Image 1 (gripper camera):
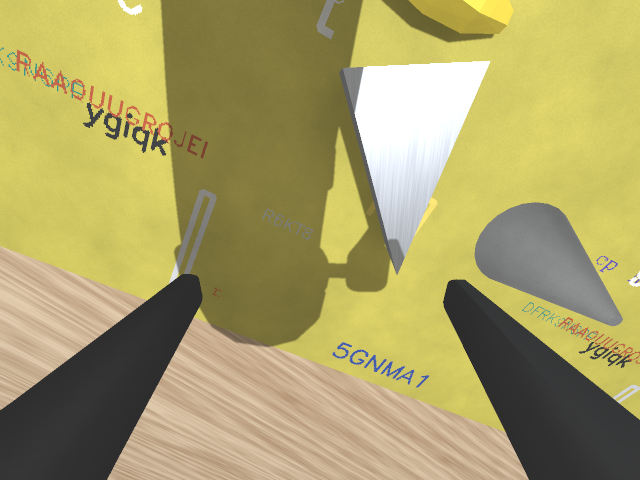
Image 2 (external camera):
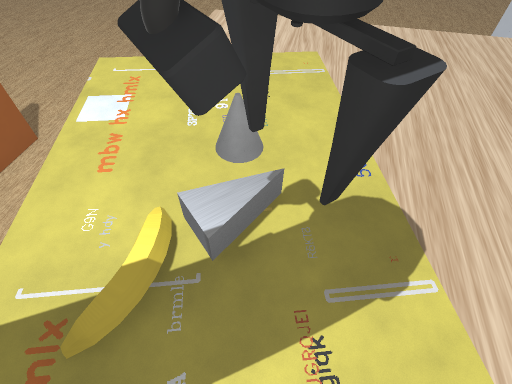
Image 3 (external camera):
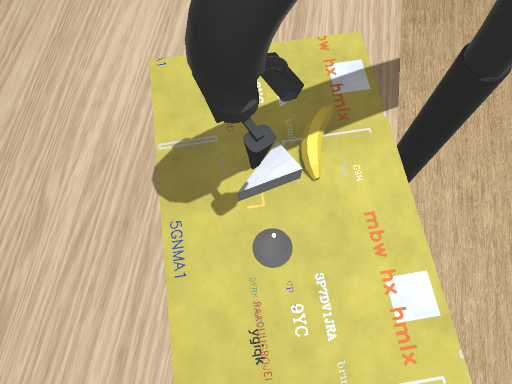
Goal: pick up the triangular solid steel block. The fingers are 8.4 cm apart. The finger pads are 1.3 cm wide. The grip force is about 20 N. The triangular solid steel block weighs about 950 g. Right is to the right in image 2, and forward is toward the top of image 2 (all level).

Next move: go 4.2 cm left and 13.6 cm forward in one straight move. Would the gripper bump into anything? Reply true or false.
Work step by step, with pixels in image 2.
Path of the gripper's tip: (288, 160) to (238, 70)
Height above the table: 9.9 cm to 9.9 cm
Nothing is in the way.
Answer: false
